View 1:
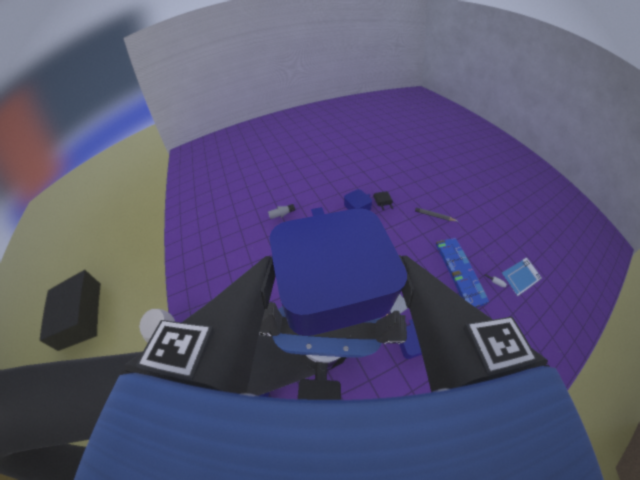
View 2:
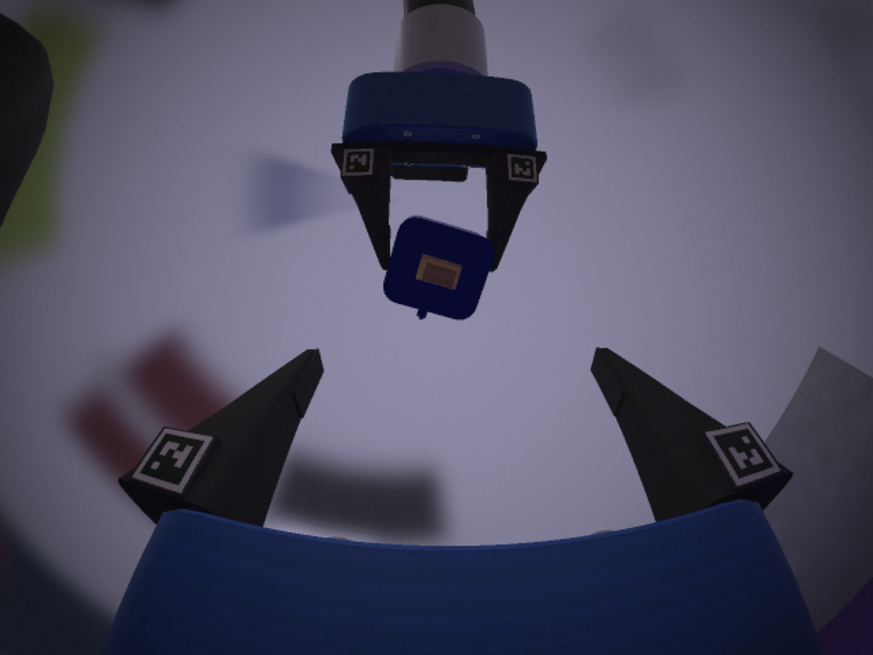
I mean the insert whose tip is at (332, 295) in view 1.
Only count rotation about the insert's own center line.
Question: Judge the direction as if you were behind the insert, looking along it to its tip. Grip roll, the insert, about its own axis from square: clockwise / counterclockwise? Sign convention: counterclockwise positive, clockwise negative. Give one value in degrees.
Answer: 15
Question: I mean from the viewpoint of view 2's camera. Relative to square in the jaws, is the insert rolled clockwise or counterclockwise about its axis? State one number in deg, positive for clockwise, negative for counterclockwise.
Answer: 15
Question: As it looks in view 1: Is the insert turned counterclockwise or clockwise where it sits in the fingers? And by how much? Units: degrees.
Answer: 15 degrees counterclockwise
